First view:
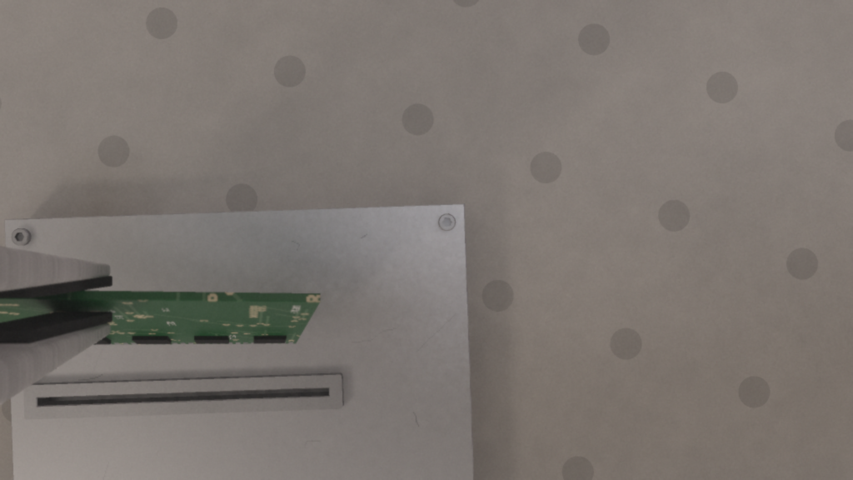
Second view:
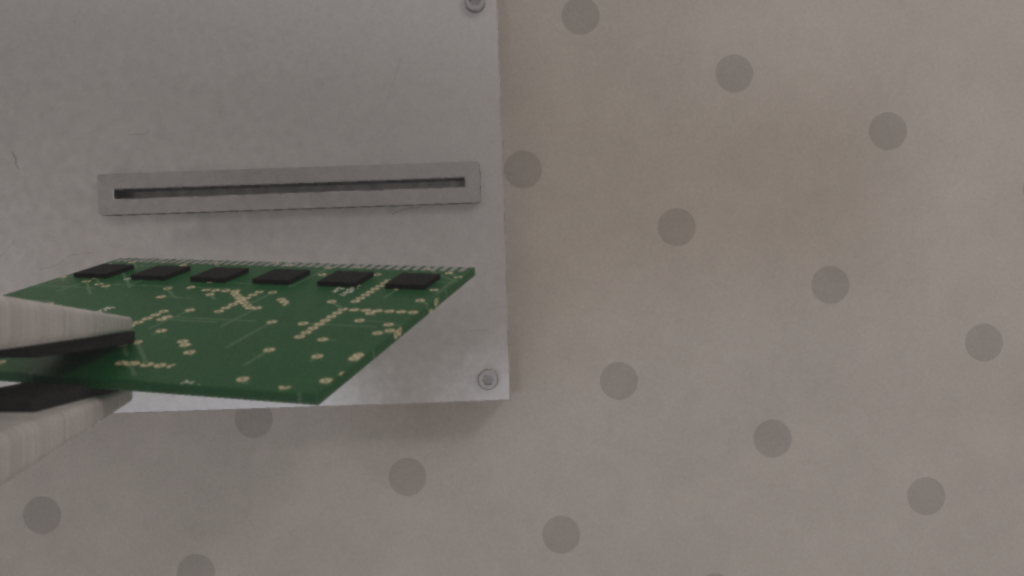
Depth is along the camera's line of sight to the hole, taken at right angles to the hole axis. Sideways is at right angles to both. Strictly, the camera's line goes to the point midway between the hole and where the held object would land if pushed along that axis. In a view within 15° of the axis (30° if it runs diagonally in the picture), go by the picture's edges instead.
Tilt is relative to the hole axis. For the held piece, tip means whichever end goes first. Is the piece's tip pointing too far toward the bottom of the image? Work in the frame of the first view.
Yes
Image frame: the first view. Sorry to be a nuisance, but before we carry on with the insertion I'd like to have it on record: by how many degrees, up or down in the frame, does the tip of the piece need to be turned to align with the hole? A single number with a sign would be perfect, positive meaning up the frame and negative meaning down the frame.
+7°
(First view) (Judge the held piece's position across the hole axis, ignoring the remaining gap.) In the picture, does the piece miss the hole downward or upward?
It misses upward in the picture.
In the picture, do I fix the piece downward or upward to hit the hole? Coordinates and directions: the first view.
Fix it downward in the picture.
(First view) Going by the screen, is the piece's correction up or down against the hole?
The correction is down on the screen.
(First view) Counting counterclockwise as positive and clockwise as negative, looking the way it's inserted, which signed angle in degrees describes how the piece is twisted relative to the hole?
-2°
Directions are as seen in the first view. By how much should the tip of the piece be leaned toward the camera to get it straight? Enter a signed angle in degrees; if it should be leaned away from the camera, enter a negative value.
20°
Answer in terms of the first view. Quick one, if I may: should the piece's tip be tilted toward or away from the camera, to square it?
Toward
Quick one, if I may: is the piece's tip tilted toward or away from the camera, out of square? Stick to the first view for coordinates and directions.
Away
